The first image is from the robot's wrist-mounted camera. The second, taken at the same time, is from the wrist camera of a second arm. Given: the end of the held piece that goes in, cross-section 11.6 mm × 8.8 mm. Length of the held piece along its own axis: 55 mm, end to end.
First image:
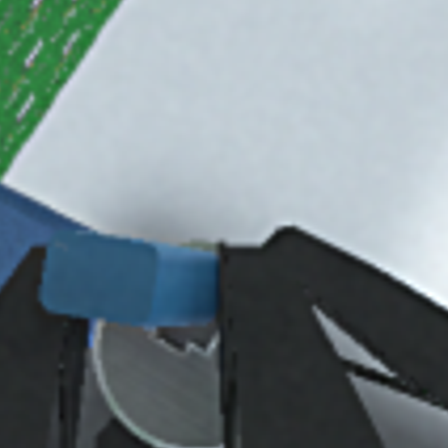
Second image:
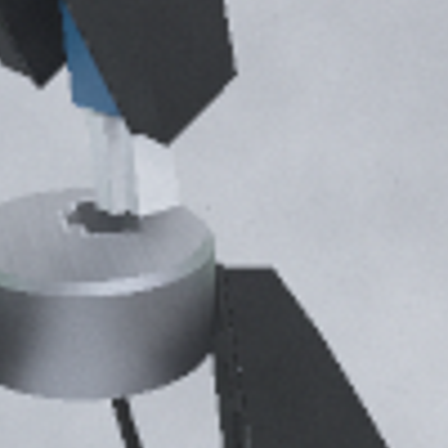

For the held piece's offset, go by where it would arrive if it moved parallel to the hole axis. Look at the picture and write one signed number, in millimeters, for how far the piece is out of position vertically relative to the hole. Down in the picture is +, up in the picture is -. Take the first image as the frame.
-5.1 mm
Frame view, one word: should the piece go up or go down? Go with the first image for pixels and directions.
down
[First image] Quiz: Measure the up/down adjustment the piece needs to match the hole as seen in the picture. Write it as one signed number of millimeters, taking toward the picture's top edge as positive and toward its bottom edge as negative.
-5.1 mm
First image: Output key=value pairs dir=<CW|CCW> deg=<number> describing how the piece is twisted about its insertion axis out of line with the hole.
dir=CCW deg=21
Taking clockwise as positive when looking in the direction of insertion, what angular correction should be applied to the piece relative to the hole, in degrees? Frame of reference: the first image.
21°
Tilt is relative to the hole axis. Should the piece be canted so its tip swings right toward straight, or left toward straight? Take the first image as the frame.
Left
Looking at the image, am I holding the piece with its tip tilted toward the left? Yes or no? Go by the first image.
No
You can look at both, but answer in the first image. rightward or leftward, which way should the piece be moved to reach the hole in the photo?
leftward
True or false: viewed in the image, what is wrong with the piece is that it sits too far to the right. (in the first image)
True
